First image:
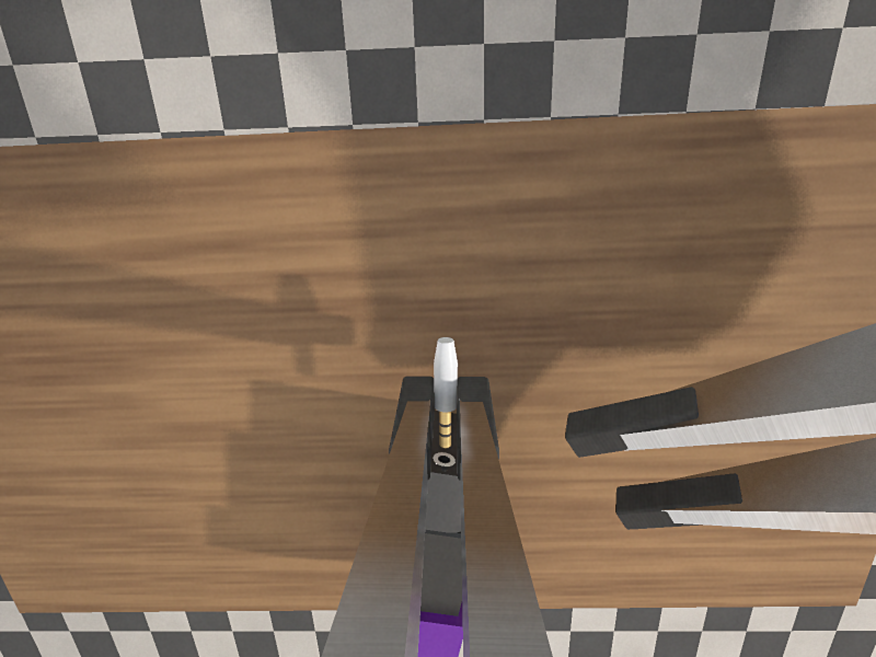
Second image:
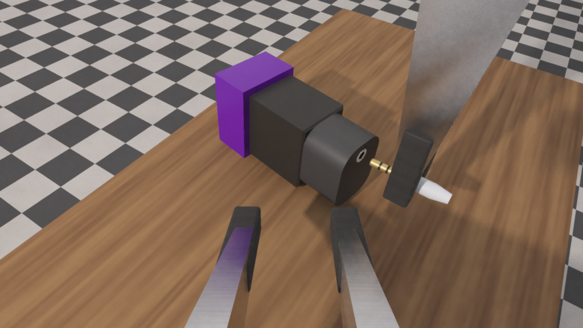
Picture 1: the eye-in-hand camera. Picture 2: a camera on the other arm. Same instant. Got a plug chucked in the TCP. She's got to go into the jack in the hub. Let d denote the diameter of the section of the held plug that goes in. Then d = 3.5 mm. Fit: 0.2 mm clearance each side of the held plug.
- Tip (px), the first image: (445, 445)
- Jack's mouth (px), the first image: (444, 459)
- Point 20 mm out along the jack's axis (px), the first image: (455, 403)
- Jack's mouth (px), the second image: (361, 155)
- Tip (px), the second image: (370, 161)
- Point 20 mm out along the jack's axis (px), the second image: (400, 180)
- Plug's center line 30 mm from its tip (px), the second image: (437, 193)
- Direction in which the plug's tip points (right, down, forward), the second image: [-0.82, -0.43, 0.37]
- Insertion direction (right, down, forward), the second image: [-0.72, -0.52, 0.46]
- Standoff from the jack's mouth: 4.7 mm
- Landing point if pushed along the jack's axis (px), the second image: (361, 155)
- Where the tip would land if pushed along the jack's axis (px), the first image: (442, 458)
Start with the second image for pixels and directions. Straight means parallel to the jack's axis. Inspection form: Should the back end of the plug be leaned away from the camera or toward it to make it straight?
The back end should be leaned 6.4° toward the camera.
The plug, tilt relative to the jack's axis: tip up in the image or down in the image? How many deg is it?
Down, 6.7 degrees
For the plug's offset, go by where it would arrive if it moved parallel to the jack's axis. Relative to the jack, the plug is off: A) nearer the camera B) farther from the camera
B
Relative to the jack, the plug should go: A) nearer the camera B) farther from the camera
A
